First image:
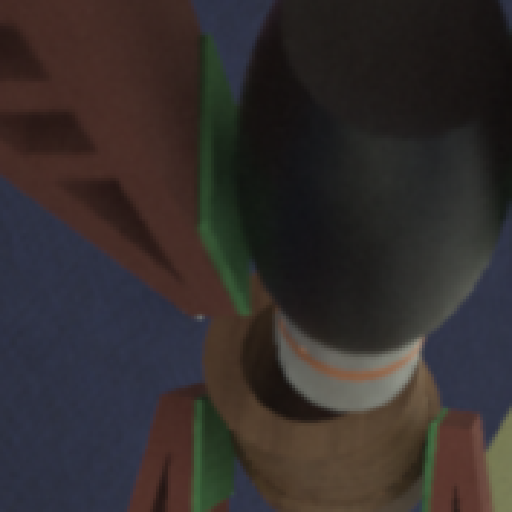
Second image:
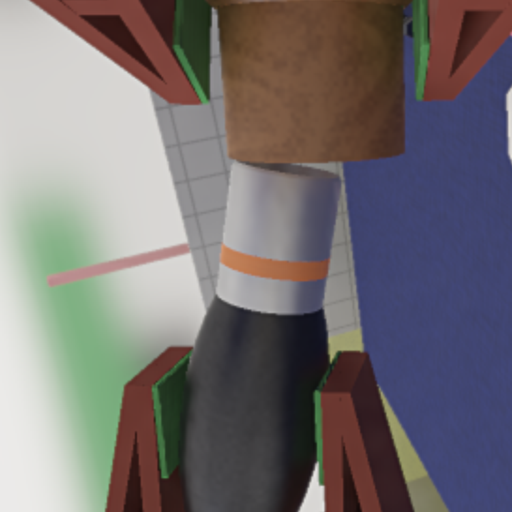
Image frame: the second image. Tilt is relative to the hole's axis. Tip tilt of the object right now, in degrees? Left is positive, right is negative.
-11°
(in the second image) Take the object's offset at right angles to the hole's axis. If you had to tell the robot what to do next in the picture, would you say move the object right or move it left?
I'd say move it right.
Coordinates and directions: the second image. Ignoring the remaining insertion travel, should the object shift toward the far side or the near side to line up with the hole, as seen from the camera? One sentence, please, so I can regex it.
It should shift toward the near side.
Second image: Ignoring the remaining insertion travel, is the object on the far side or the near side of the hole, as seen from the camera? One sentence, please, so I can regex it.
It is on the far side.
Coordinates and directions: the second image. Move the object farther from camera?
No
